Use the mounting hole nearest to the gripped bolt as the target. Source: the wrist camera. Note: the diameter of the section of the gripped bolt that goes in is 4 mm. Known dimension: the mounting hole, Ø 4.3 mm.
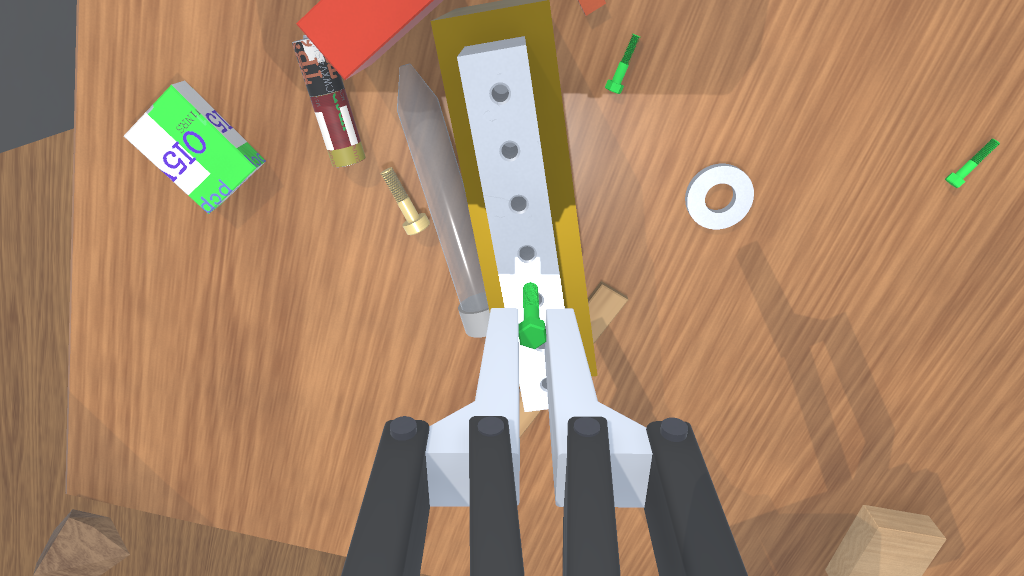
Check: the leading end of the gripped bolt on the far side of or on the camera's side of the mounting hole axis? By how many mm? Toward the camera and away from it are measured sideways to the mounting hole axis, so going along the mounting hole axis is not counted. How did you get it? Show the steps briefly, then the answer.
Tip at [530, 288], mounting hole at [527, 254]
Gap along the axis ≈ 14.5 mm
Pushed straight in, it lands at [529, 266]
Its miss has a component of 12.0 px away from the camera
Scale that way ≈ 3.32 px/mm
Offset = 12.0 / 3.32 = 3.6 mm
Answer: 3.6 mm to the far side
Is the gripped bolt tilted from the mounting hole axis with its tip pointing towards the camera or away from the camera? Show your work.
Tip at [530, 288]
20 mm back along its center line: [532, 331]
If it were straight, that would be at [532, 325]
The difference has a component of 5.4 px away from the camera
At about 3.79 px/mm, that's 5.4 / 3.79 = 1.4 mm
Its back end leans asin(1.4 / 20) = 4° that way, so its tip points towards the camera
Answer: Towards
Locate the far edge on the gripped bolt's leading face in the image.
[530, 295]
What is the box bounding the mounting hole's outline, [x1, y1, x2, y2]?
[519, 246, 534, 261]
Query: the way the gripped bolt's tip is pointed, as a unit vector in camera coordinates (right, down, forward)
[0.00, -0.49, 0.87]
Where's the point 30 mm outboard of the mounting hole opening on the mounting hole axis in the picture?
[528, 302]
